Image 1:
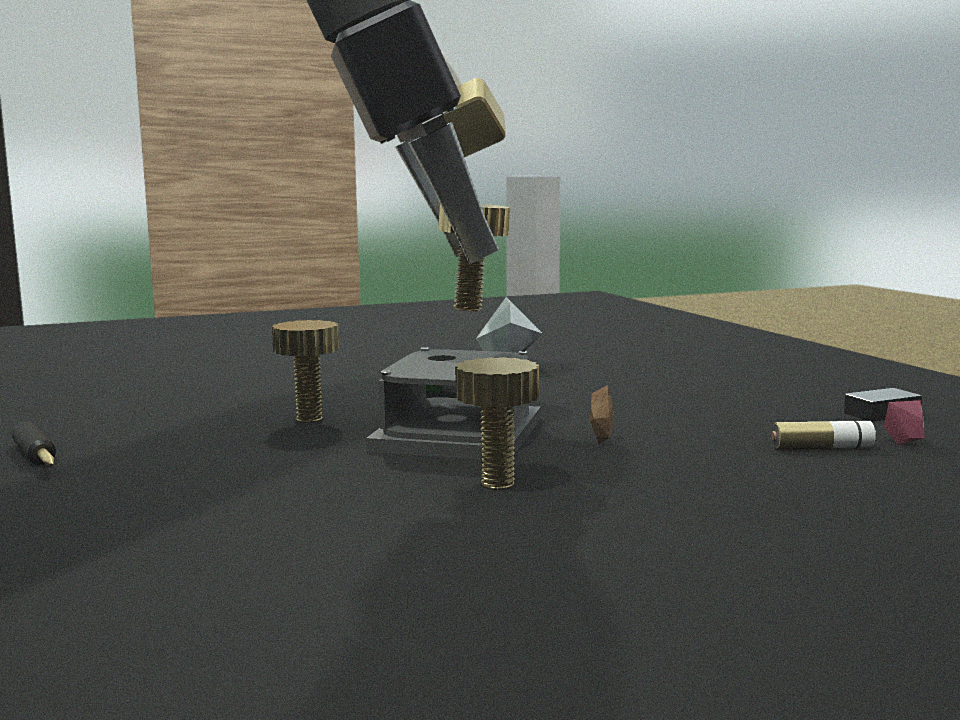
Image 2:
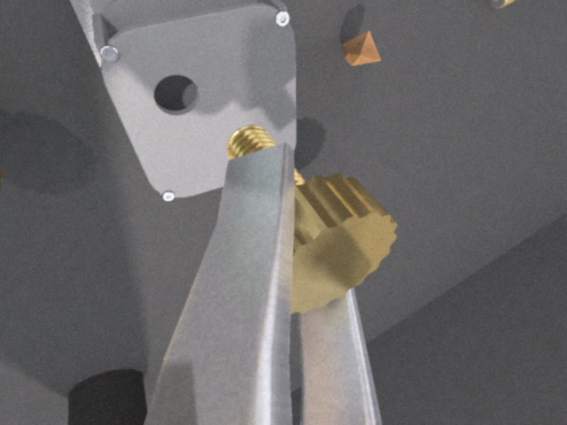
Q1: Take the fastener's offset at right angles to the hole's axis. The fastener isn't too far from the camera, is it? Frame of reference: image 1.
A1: No, it isn't.

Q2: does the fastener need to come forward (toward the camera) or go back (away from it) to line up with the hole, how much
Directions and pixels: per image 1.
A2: back, 11.1 mm

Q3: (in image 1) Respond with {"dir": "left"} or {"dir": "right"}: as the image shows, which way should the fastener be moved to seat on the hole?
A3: {"dir": "left"}

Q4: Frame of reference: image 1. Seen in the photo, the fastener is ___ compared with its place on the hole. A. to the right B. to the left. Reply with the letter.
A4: A

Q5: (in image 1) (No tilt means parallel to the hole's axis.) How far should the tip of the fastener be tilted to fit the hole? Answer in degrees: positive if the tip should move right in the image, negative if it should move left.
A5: +5°

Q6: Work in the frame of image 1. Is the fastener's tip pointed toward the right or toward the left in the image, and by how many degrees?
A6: Toward the left, 5°

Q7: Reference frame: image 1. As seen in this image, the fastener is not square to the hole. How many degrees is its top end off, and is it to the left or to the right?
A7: 5 degrees, to the right
